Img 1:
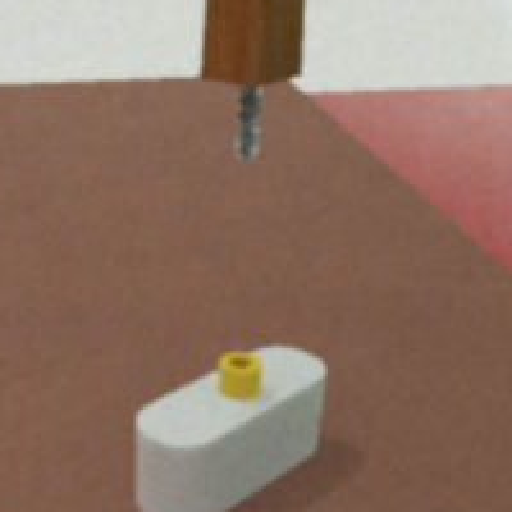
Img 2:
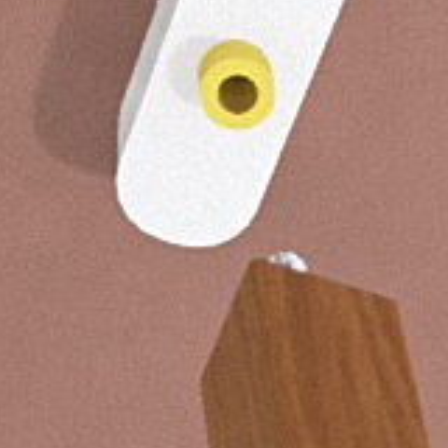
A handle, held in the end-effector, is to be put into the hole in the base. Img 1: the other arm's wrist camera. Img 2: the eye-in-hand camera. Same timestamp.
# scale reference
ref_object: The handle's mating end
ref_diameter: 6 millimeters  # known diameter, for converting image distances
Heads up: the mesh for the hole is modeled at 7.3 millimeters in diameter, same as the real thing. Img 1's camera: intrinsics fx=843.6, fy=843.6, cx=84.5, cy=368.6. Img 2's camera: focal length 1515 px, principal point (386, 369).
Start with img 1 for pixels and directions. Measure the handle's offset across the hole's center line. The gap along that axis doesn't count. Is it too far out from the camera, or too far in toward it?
Too far out from the camera, 2.6 mm.

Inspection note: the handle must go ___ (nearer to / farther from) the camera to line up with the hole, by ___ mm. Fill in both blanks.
Nearer to, 2.6 mm

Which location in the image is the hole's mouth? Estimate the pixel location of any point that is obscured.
(240, 362)

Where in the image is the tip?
(245, 156)

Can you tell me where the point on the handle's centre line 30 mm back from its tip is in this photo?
(252, 43)

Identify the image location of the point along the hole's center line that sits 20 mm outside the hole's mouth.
(244, 305)

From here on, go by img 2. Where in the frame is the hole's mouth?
(237, 94)

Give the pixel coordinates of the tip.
(284, 270)

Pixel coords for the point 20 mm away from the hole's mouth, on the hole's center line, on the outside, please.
(244, 137)

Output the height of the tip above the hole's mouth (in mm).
65.0 mm

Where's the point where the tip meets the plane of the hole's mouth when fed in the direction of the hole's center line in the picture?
(254, 104)

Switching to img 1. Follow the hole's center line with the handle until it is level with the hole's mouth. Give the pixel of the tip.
(234, 358)
